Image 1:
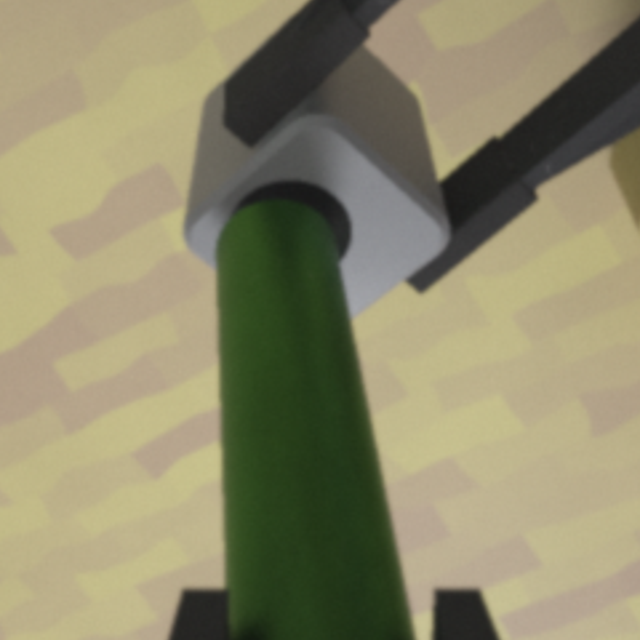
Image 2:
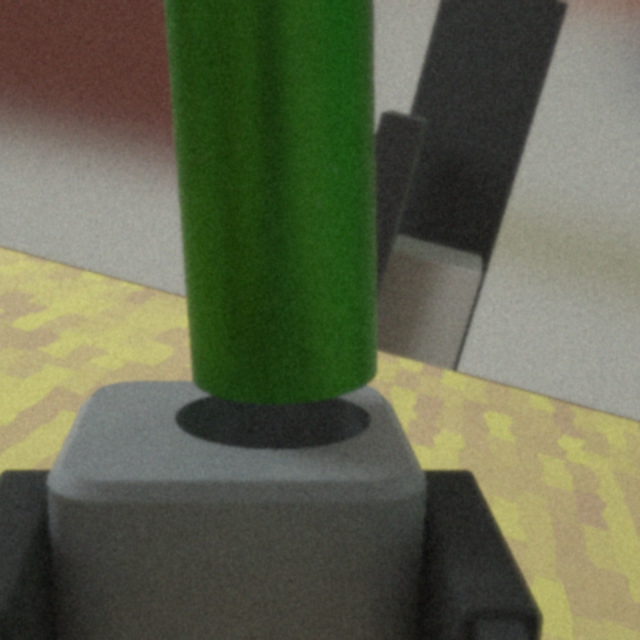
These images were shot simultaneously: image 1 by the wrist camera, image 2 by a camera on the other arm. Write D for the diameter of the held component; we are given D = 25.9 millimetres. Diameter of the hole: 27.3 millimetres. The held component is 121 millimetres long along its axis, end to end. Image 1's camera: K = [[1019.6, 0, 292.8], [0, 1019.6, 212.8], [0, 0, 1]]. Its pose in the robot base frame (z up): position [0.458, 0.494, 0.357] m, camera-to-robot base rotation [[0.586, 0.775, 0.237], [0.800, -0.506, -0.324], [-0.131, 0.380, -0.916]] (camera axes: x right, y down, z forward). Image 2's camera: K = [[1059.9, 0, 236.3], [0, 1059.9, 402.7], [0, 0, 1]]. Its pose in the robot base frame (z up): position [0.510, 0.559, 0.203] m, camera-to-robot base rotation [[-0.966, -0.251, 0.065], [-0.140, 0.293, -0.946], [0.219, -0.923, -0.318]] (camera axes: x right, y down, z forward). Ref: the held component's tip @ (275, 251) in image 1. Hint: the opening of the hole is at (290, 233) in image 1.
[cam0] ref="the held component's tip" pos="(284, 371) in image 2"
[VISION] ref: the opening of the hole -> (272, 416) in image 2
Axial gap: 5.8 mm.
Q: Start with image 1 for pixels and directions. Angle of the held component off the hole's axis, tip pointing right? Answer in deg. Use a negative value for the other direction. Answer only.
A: -4.5
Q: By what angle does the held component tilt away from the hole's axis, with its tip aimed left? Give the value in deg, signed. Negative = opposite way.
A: 4.5
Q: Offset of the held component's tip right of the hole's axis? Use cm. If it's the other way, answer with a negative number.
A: -0.31
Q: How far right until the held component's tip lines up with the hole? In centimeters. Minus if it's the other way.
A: 0.31
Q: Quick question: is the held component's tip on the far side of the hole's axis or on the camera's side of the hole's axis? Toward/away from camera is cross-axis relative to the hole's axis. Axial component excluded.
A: far side
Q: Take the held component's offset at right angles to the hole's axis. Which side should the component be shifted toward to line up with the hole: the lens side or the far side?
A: the lens side
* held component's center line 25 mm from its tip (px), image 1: (284, 325)
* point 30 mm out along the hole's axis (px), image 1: (290, 319)
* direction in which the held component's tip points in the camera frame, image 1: [-0.08, -0.54, 0.84]
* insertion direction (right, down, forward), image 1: [0.00, -0.54, 0.84]
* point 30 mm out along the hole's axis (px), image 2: (275, 198)
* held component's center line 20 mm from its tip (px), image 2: (278, 229)
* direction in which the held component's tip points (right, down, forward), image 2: [0.06, 0.94, 0.35]
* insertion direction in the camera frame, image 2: [0.00, 0.96, 0.30]
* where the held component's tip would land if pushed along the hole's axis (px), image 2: (283, 411)
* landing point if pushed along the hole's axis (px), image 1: (276, 236)
